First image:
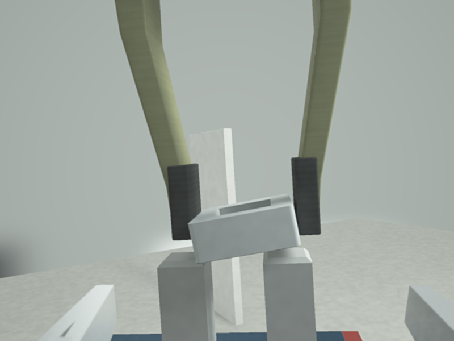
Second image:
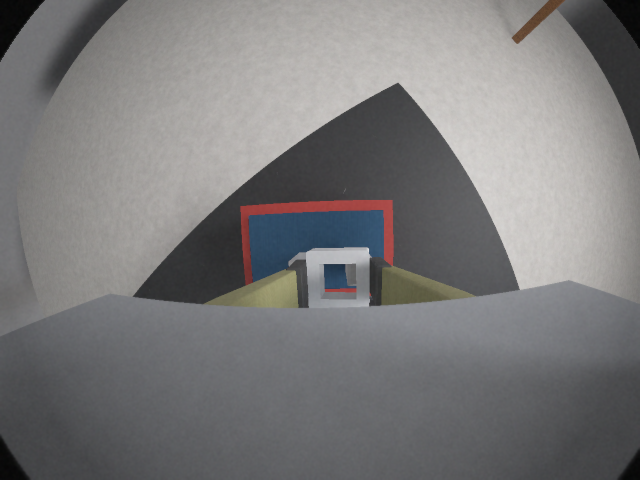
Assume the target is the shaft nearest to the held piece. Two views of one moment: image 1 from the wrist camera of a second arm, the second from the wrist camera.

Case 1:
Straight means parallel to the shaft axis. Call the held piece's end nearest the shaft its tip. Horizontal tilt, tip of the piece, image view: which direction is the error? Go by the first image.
Right
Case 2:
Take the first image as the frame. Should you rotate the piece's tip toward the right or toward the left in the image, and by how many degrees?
Toward the left, 8°
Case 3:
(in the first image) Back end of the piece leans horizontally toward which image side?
Left
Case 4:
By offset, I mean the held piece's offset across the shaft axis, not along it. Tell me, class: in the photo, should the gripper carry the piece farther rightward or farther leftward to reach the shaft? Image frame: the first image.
It should carry it farther rightward.
